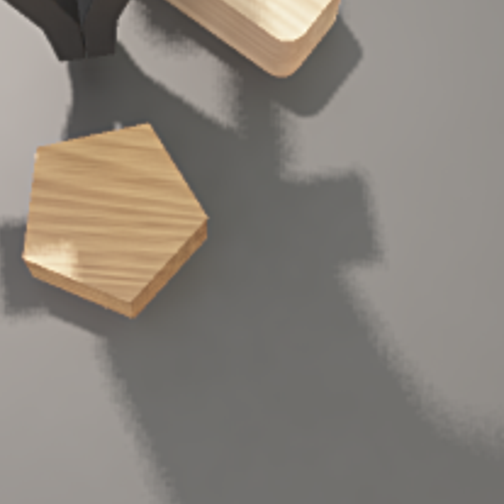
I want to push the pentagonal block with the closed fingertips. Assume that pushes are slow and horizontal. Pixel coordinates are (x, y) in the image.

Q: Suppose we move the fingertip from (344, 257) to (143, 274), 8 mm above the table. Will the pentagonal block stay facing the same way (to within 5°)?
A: No
